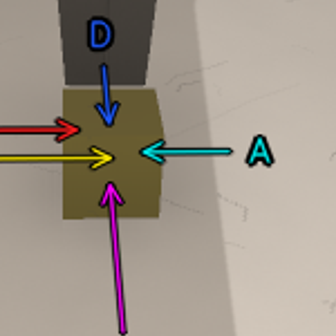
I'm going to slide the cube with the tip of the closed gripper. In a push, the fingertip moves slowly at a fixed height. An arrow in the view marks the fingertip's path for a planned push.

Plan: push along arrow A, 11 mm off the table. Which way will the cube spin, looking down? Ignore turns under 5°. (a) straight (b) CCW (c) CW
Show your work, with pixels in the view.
The push goes from (229, 151) to (143, 151).
In the view, it goes mostly left.
The center of mass is at (110, 152).
The push's line passes through the center of mass.
Pushing left, through the center of mass, slides it with almost no turn.
Answer: a
